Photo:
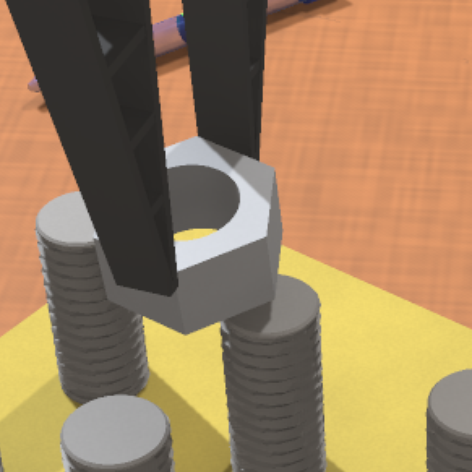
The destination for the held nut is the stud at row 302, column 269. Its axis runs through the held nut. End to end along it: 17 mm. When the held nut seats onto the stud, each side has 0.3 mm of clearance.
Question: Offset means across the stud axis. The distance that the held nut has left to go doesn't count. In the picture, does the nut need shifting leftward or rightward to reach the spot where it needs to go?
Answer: It needs shifting rightward.

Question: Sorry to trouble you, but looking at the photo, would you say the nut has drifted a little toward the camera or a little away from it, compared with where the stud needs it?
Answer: away

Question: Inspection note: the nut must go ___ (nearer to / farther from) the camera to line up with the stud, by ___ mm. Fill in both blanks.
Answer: Nearer to, 8.3 mm

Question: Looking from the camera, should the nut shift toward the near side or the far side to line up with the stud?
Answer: Near side

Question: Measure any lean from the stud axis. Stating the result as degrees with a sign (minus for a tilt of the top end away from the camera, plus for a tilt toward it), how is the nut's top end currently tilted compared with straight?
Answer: +8°

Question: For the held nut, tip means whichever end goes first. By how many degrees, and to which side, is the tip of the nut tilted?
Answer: 3° to the right

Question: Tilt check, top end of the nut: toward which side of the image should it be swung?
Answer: Right
